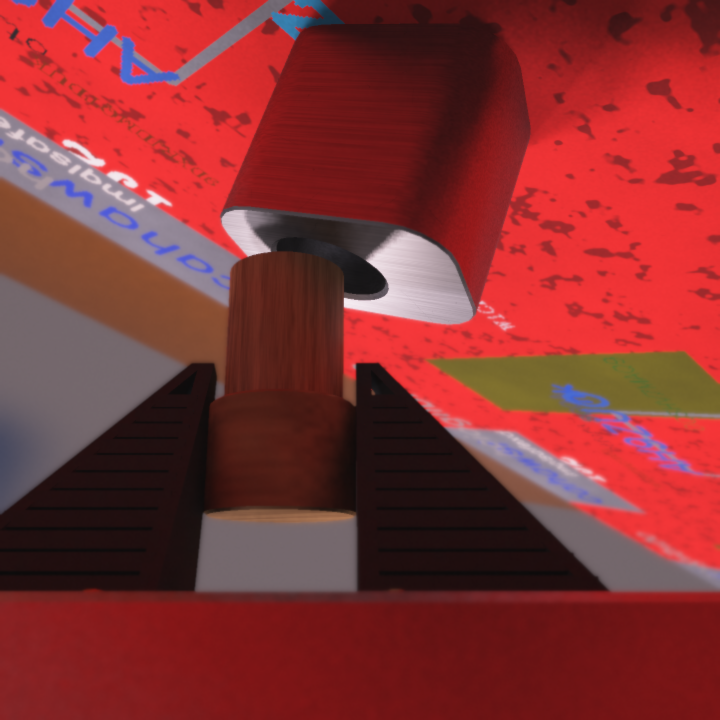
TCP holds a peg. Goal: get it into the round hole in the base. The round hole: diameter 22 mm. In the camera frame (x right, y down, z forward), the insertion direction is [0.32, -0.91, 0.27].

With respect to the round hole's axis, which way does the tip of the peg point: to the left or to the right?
left

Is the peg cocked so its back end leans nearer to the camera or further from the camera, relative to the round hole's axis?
nearer

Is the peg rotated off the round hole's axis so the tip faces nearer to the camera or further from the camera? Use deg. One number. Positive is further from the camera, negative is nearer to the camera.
4

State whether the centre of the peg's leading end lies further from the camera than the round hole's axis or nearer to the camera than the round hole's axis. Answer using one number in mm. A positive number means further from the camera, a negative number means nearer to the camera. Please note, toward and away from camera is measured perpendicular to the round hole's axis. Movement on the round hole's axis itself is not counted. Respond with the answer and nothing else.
1.5

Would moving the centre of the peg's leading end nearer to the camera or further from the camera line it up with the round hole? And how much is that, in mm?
1.5 mm nearer
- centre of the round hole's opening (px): (329, 270)
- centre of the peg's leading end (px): (287, 276)
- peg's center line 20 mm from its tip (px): (284, 377)
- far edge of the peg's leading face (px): (281, 297)
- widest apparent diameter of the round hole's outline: 116 px
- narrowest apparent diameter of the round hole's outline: 44 px
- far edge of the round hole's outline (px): (320, 289)
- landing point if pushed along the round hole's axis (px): (293, 260)
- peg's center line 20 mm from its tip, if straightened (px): (249, 372)
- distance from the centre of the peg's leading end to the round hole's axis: 7.2 mm
